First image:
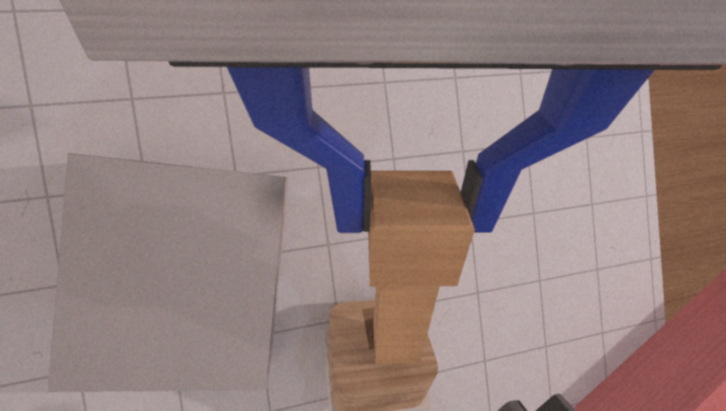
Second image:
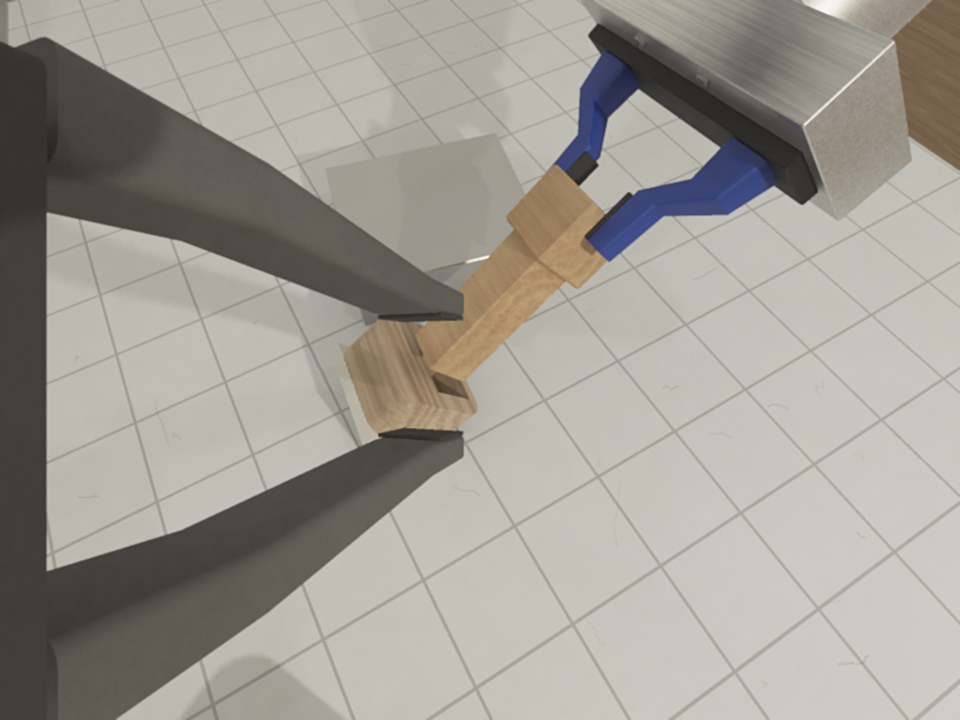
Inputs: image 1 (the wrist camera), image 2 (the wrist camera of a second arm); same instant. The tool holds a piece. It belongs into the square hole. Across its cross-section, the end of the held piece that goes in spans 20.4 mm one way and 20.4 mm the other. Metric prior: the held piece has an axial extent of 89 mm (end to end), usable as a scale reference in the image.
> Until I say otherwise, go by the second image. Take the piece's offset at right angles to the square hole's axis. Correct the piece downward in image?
Yes

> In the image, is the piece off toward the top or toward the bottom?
Top

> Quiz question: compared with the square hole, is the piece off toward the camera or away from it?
Toward it

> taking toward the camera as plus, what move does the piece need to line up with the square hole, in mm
-11.3 mm

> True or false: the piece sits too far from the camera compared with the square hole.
False

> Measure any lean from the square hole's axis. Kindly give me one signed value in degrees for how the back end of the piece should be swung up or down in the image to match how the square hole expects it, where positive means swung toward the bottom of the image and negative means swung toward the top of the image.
+5°

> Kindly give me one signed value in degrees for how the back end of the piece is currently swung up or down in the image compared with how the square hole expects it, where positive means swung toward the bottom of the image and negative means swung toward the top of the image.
-5°

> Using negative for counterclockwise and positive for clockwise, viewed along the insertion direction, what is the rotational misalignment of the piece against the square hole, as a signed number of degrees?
+8°

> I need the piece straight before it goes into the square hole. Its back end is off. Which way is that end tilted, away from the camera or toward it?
Away from the camera.

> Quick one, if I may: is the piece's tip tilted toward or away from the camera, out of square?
Toward

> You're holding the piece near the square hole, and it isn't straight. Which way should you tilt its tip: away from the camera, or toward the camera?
away
